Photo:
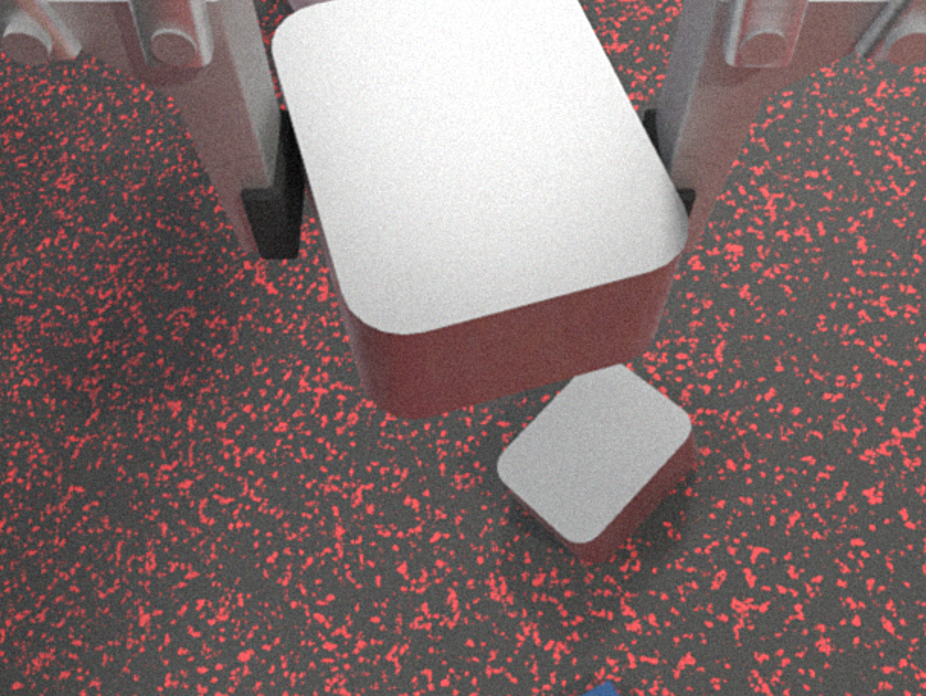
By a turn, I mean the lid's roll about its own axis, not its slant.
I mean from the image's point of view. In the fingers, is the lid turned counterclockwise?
yes
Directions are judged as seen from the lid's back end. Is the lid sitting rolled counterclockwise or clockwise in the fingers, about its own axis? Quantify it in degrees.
17° counterclockwise
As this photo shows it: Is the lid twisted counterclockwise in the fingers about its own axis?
yes
